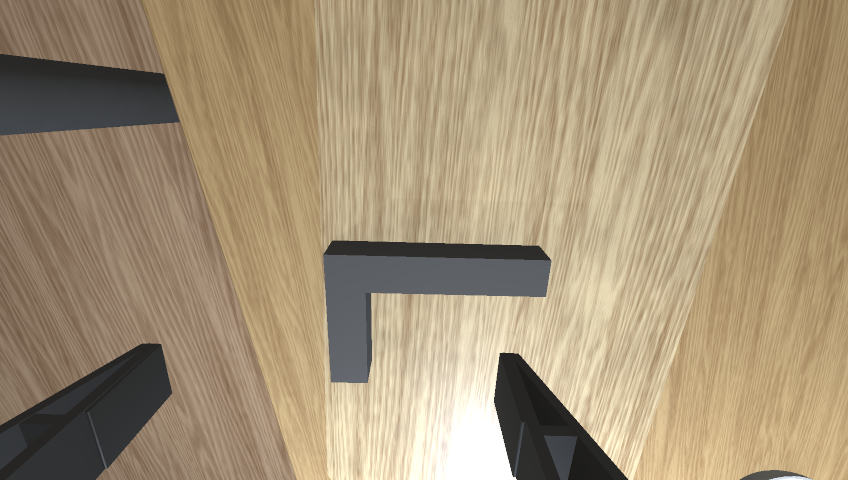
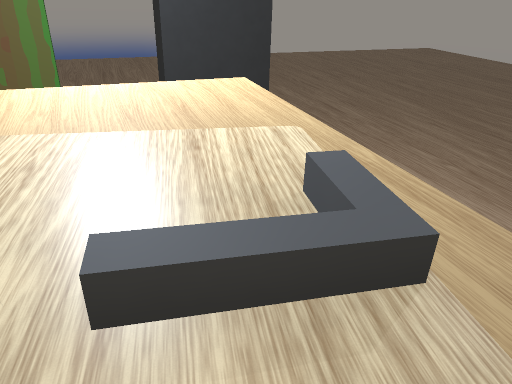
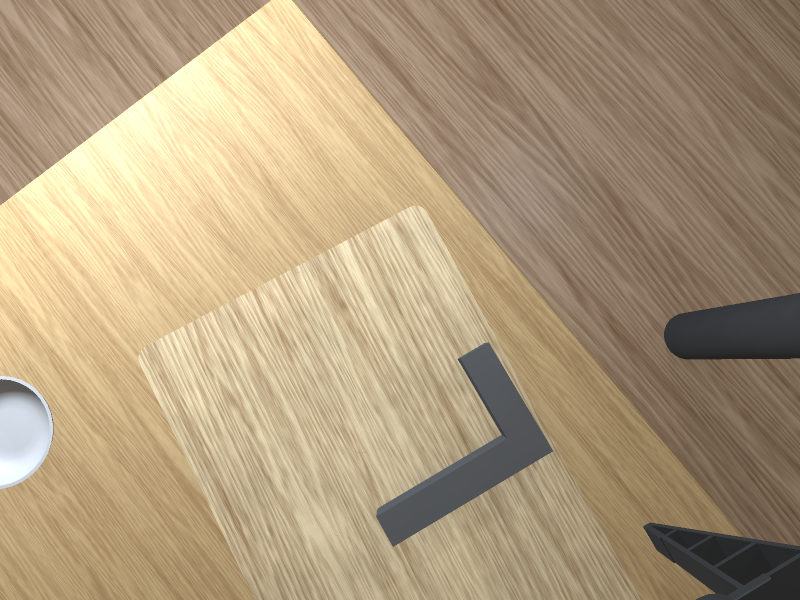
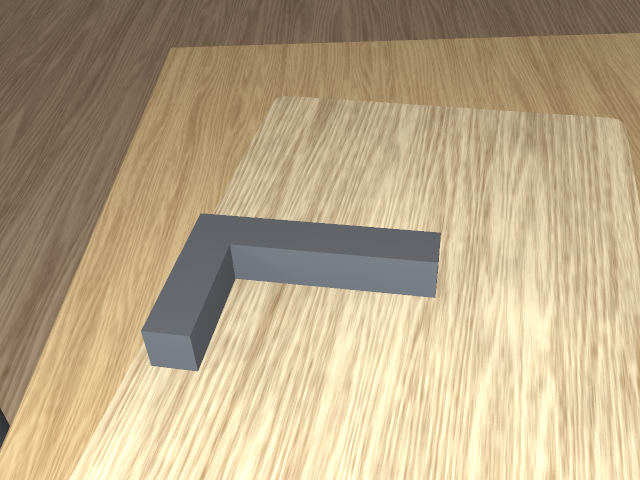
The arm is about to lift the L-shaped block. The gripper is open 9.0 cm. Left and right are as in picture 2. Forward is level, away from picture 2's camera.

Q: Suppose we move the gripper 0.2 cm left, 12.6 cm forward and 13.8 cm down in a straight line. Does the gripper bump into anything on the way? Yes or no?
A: No
